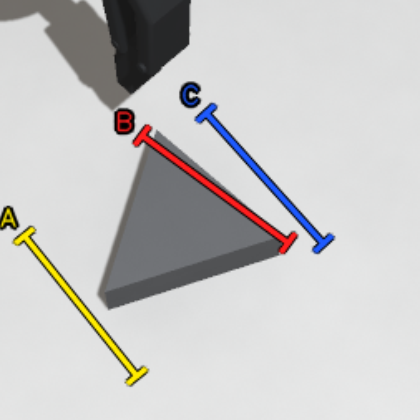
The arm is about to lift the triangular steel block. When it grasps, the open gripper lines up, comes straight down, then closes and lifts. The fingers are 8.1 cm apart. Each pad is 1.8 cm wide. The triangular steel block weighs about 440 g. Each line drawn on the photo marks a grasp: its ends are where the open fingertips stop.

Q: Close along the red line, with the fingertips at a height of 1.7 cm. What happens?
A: It's held firmly, and lifts cleanly.
